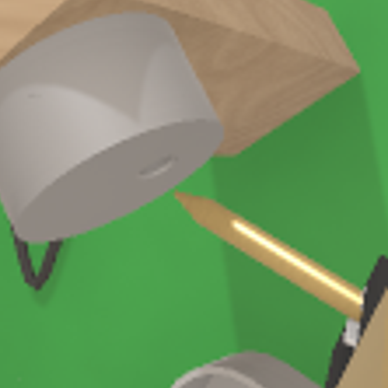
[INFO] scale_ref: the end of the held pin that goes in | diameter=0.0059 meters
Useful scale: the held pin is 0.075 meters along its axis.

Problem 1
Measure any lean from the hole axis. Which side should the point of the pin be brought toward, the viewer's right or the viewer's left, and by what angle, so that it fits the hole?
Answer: The viewer's right, 26°
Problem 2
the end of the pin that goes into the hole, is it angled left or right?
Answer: left
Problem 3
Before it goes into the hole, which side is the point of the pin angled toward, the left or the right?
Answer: It's angled toward the left.
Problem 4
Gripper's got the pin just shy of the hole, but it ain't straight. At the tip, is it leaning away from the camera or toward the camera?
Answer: Away
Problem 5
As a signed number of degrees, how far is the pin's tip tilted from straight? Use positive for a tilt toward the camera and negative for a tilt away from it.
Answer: -19°
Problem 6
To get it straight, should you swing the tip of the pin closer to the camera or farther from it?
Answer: closer
